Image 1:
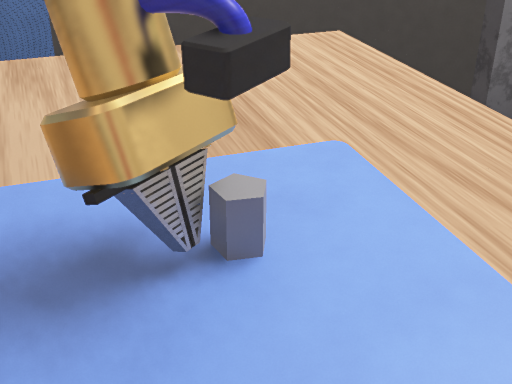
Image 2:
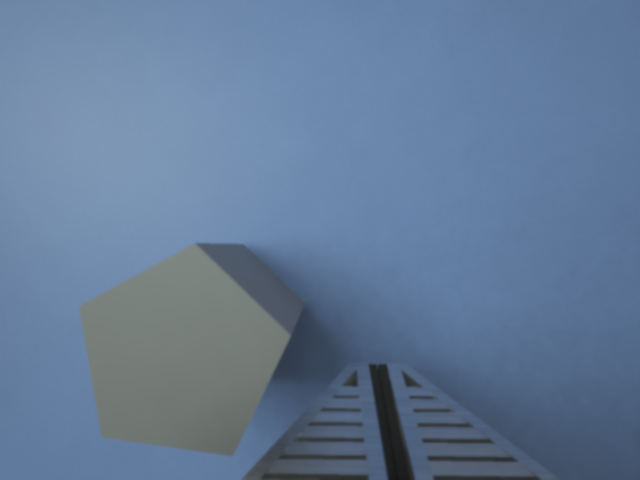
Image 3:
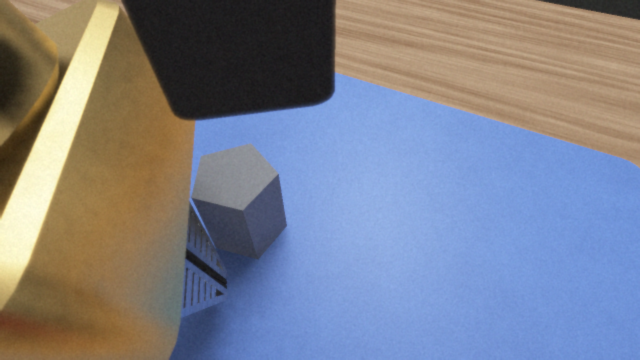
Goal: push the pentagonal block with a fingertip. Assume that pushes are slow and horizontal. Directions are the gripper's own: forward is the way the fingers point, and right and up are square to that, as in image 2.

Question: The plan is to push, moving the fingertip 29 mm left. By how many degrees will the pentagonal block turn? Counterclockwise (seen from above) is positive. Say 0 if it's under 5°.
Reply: -48
